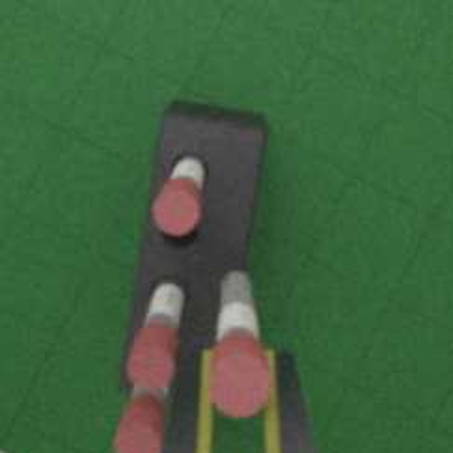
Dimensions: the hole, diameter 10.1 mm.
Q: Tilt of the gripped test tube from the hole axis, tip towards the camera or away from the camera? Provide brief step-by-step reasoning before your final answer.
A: If it were straight, the gripped test tube would be seen about 18° from end-on
It's seen about 10° from end-on
Its back end leans 18 - 10 = 8° towards the camera, so its tip points away from the camera
Final answer: Away

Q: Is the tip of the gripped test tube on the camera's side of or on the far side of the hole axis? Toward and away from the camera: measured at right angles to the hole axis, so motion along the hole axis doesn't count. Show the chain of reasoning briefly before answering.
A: Tip at [236, 286], hole at [179, 233]
Gap along the axis ≈ 8.0 mm
Pushed straight in, it lands at [236, 277]
Its miss has a component of 36.4 px away from the camera
Scale that way ≈ 3.35 px/mm
Offset = 36.4 / 3.35 = 10.9 mm
Final answer: Far side

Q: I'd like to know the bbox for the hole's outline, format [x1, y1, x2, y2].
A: [163, 216, 196, 250]

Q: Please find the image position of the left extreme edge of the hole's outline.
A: [163, 231]

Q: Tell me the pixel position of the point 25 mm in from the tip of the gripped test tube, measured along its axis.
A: [237, 303]

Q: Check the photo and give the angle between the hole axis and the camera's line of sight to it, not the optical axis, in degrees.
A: 15

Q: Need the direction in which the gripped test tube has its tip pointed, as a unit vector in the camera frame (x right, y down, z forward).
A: [-0.01, 0.14, 0.99]

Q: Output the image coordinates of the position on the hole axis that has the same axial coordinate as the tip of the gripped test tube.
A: [177, 240]

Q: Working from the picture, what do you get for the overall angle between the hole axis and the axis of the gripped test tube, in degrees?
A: 8
